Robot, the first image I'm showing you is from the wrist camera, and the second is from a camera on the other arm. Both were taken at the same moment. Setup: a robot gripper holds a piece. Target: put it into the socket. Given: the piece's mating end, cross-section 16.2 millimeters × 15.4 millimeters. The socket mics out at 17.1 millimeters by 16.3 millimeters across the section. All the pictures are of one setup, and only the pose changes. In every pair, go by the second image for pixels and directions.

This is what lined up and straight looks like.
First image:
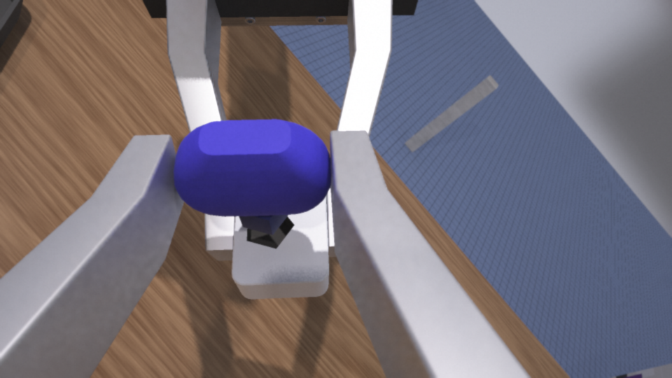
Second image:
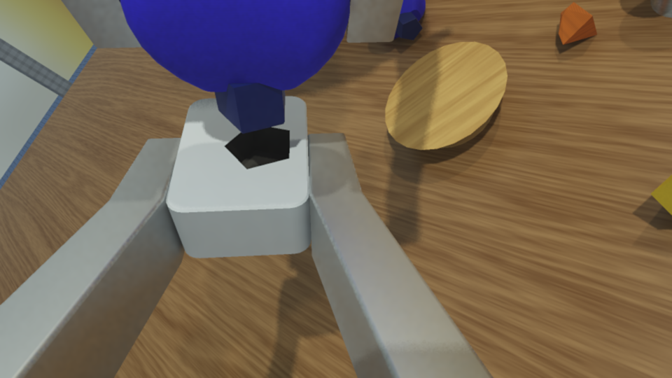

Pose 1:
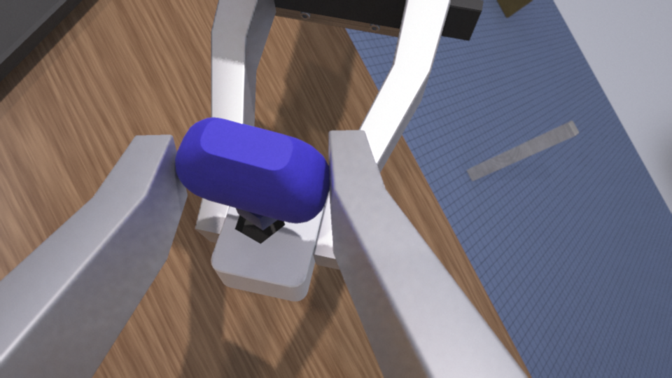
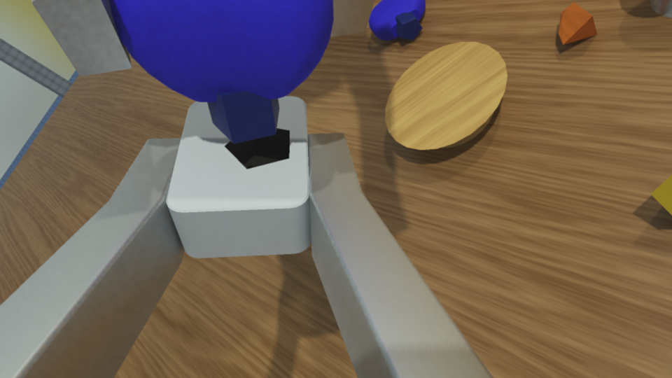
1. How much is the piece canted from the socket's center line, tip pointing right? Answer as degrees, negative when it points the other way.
+2.1

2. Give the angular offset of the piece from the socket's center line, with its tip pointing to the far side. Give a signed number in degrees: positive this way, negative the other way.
-5.8

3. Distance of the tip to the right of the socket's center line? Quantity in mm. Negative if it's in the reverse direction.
-2

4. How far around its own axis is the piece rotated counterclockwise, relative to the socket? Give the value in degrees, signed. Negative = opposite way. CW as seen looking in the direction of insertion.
-2.8

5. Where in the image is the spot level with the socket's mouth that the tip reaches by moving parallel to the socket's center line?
(253, 149)

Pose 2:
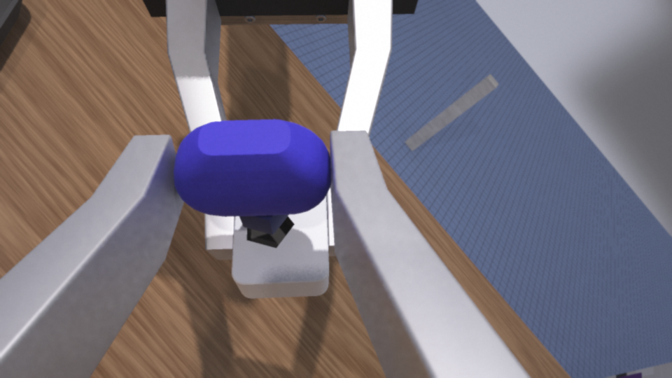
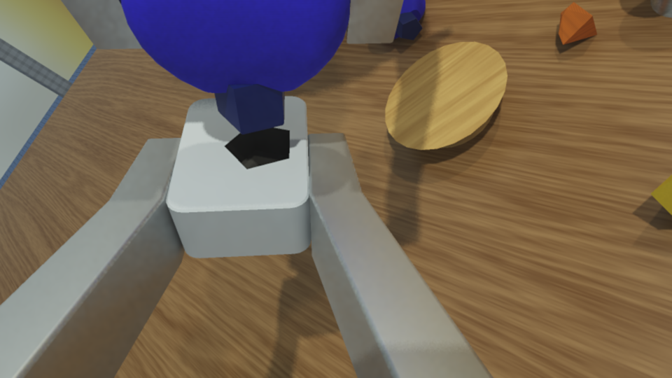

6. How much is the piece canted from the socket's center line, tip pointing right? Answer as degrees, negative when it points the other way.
-0.4

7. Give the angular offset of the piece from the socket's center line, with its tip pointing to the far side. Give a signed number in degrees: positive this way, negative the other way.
0.0

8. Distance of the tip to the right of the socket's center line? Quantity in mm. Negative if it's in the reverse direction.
0

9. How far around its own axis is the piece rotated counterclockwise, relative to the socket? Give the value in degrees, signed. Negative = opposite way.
0.0

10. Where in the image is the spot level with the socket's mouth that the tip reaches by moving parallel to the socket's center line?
(259, 144)
